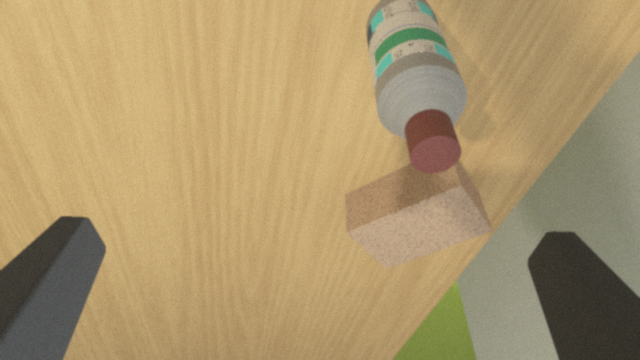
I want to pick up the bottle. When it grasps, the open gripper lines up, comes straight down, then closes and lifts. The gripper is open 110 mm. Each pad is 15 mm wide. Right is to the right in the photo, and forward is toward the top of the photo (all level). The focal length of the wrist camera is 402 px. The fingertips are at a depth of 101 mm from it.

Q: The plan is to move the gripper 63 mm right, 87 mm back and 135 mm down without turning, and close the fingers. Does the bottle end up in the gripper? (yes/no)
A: no

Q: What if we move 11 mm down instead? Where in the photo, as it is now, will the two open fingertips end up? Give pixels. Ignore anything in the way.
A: [114, 200] and [522, 213]

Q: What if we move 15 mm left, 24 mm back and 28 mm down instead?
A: [115, 208] and [437, 218]
